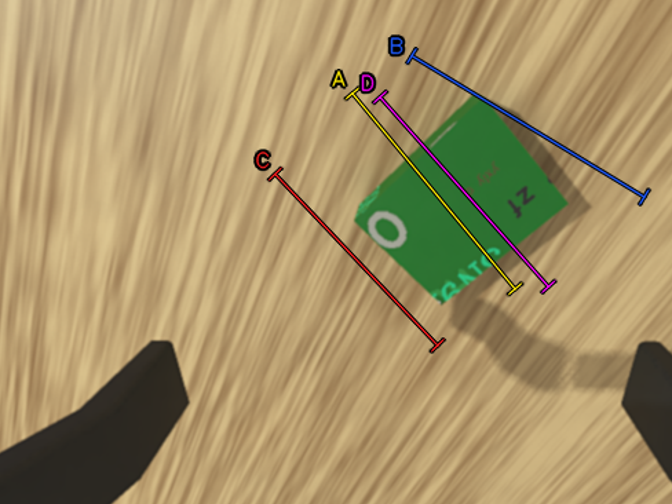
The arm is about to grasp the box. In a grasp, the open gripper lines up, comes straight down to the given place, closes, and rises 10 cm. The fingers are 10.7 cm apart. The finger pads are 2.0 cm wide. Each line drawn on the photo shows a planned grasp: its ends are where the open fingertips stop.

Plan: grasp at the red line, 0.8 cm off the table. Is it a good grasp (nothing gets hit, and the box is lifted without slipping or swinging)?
No
